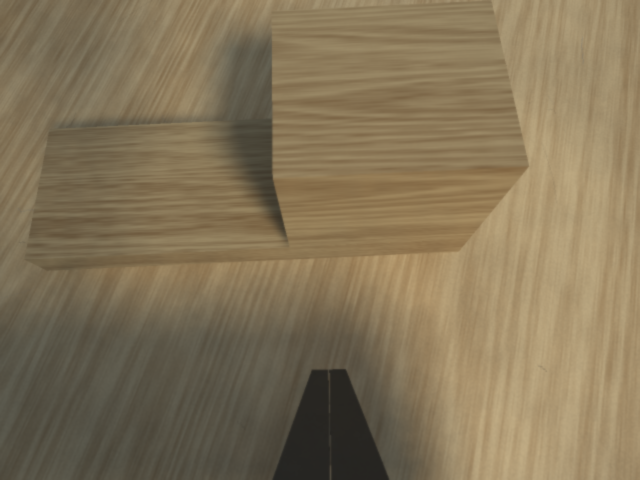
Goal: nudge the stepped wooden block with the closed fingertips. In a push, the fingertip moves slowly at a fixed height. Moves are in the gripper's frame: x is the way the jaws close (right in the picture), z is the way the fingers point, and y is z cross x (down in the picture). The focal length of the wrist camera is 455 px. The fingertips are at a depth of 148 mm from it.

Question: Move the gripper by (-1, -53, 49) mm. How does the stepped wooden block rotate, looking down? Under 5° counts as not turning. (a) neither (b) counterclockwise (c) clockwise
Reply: a
